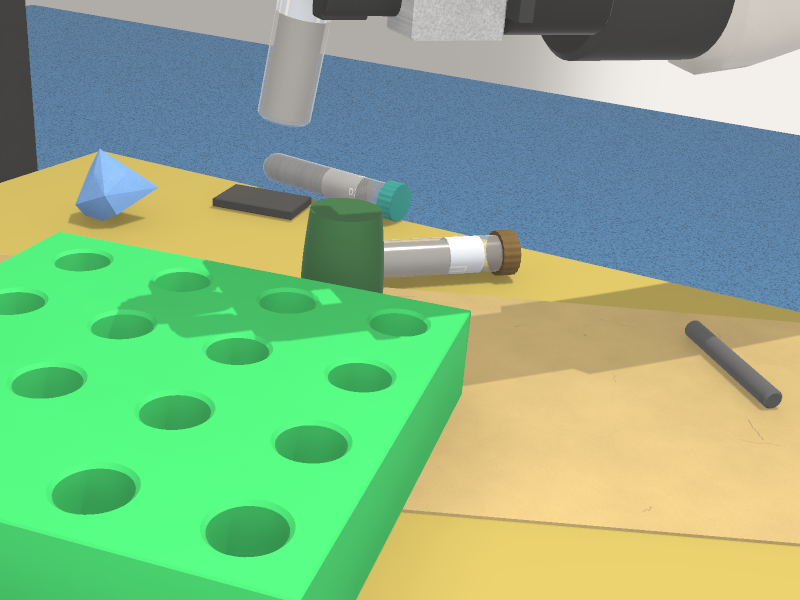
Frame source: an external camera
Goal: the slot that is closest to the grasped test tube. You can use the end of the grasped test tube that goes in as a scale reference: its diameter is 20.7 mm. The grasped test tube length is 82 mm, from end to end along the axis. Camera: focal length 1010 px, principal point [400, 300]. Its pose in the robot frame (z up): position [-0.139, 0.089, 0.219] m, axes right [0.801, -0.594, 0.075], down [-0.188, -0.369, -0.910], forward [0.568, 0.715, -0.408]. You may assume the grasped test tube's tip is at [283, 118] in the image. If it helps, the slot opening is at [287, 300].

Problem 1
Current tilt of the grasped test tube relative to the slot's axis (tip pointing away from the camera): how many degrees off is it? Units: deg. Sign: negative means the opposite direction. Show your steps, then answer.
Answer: If it were straight, the grasped test tube would be seen about 76° from end-on
It's seen about 73° from end-on
Its top leans 76 - 73 = 3° towards the camera, so its tip points away from the camera
=> 3
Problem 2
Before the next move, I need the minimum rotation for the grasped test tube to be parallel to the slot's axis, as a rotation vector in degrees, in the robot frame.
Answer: [-7, -6, 0]
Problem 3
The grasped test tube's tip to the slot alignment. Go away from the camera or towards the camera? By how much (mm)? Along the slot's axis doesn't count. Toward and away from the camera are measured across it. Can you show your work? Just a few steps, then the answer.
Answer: Tip at [283, 118], slot at [287, 300]
Gap along the axis ≈ 78.1 mm
Pushed straight in, it lands at [278, 300]
Its miss has a component of 0.6 px towards the camera
Scale that way ≈ 0.98 px/mm
Offset = 0.6 / 0.98 = 0.6 mm
=> away, 0.6 mm
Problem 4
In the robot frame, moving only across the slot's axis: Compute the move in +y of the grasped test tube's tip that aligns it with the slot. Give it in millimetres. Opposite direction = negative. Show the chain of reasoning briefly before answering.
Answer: Move right ≈ 3.9 mm, along [0.85, -0.52, 0.00]
Move away from the camera ≈ 0.7 mm, along [0.52, 0.85, 0.00]
y: 3.9 × -0.52 + 0.7 × 0.85 = -1.4 mm
=> -1.4
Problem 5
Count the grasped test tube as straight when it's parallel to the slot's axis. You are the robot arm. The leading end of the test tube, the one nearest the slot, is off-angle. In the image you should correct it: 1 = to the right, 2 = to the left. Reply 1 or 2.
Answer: 1
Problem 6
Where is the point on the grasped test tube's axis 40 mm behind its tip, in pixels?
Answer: [303, 16]
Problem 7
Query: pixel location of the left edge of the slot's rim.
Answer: [259, 299]
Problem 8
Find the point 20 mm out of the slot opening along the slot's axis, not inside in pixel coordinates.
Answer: [289, 256]
